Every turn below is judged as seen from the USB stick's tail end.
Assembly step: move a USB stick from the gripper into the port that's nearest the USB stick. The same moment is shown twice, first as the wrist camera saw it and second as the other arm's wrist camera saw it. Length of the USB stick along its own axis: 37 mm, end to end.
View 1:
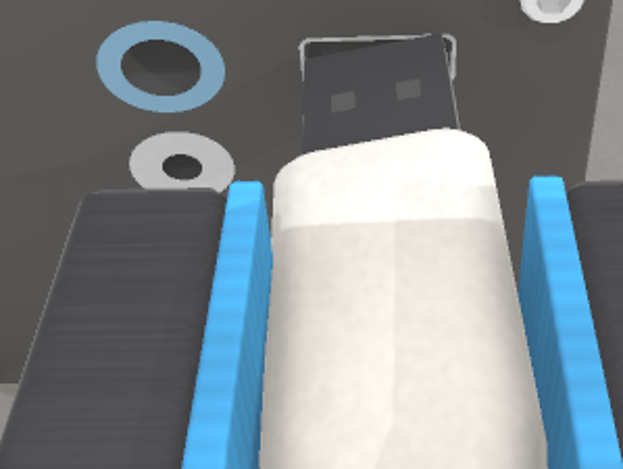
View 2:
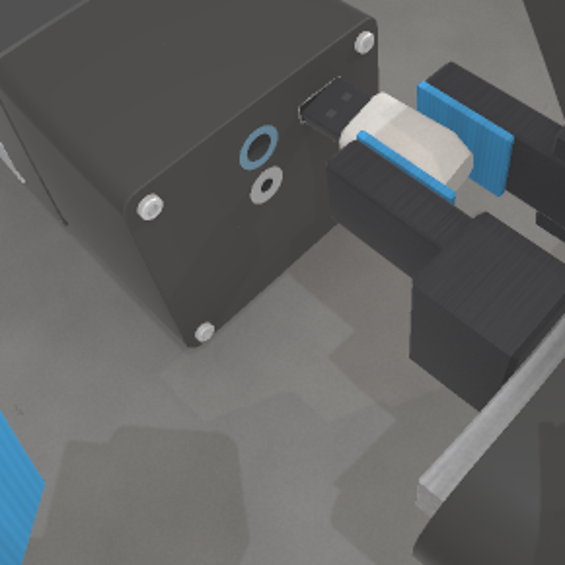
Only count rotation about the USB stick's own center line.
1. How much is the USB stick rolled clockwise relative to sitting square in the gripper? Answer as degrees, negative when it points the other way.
-10.2
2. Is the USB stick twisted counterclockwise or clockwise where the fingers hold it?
Counterclockwise
